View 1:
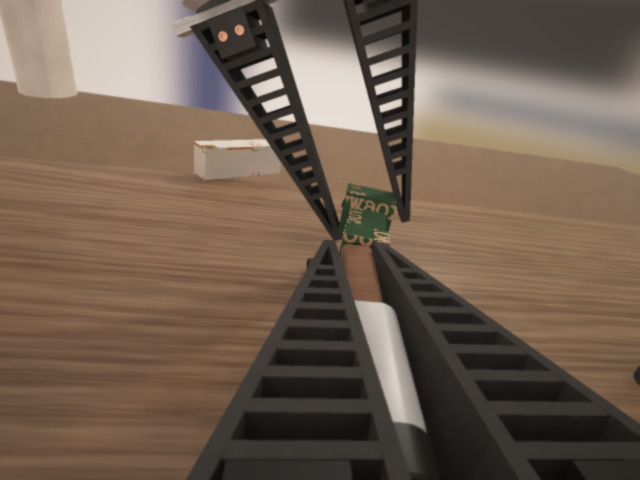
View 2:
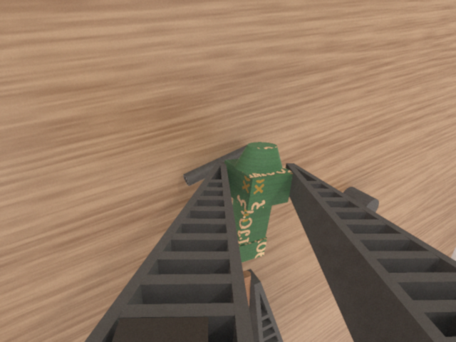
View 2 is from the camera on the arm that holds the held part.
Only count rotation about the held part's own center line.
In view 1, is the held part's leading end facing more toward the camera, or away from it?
Toward
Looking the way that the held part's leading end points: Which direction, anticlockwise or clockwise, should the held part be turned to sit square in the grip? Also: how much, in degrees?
Clockwise, 28°
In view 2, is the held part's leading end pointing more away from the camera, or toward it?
Away
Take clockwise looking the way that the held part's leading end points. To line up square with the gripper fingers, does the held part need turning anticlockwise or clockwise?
Clockwise
